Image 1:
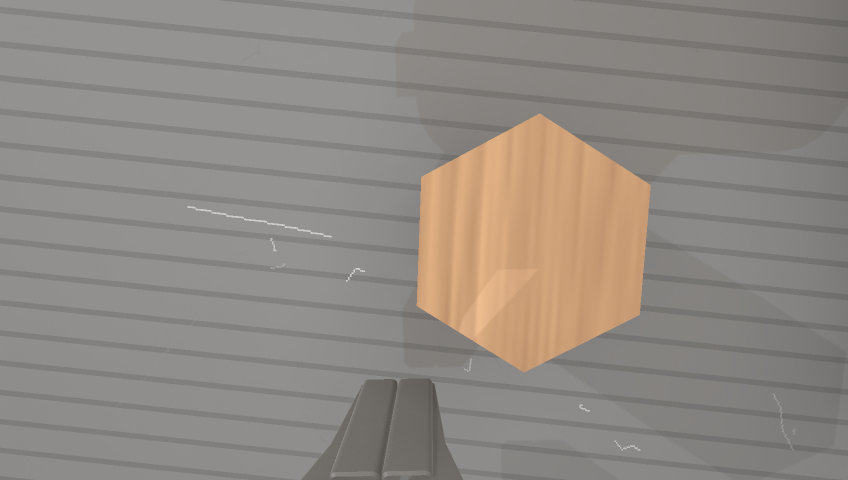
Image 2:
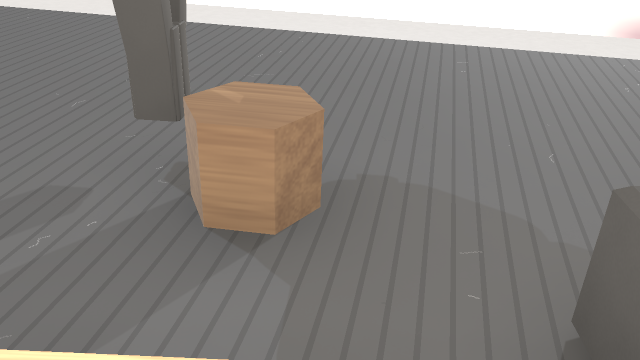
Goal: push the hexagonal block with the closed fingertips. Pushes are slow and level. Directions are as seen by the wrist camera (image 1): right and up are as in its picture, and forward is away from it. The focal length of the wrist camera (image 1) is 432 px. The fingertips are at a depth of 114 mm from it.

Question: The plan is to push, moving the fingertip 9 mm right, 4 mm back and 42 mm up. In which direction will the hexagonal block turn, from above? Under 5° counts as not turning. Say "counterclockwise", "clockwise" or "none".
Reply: clockwise

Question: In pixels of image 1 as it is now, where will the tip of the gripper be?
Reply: (433, 258)

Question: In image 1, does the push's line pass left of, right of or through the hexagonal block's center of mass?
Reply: Left of it

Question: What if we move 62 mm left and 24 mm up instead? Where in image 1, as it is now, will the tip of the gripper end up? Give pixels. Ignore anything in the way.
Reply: (163, 325)

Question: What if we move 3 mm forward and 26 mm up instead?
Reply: (399, 317)

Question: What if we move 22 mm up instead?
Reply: (399, 333)

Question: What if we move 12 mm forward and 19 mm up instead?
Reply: (401, 335)
